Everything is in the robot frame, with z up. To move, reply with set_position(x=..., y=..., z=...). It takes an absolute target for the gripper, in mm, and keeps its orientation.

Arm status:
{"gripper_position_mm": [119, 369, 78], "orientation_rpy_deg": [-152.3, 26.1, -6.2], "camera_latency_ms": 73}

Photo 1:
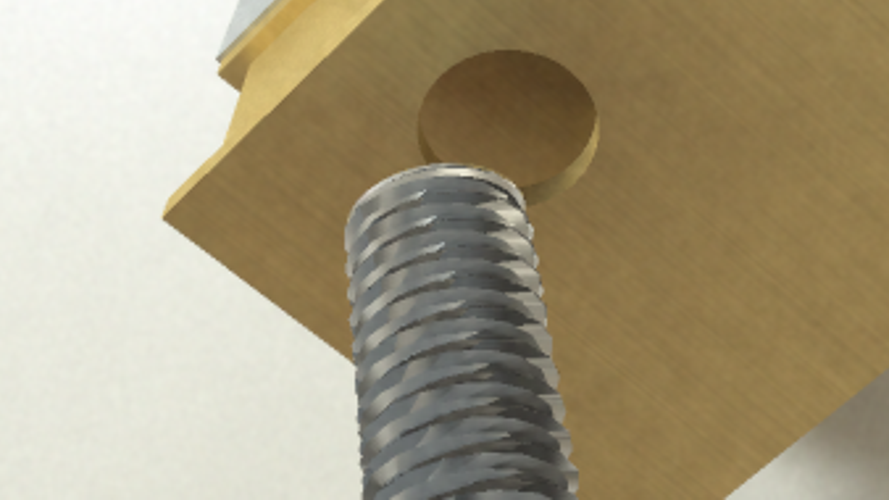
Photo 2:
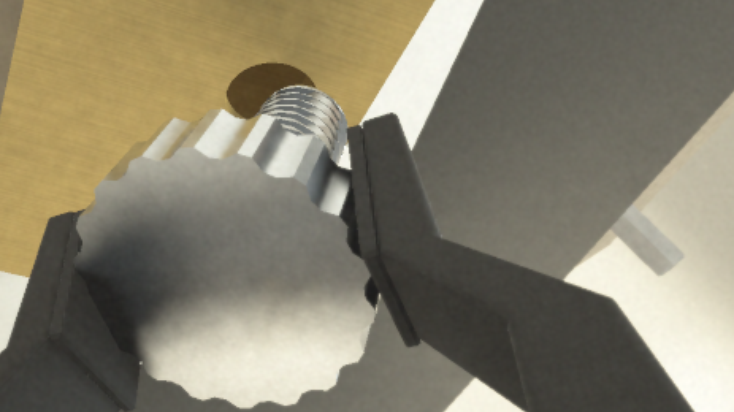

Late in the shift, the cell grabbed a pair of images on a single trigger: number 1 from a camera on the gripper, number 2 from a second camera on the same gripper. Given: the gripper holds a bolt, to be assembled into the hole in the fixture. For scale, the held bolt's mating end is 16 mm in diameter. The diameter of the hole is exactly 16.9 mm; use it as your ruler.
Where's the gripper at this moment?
[119, 369, 78]

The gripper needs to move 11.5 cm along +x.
set_position(x=234, y=369, z=78)
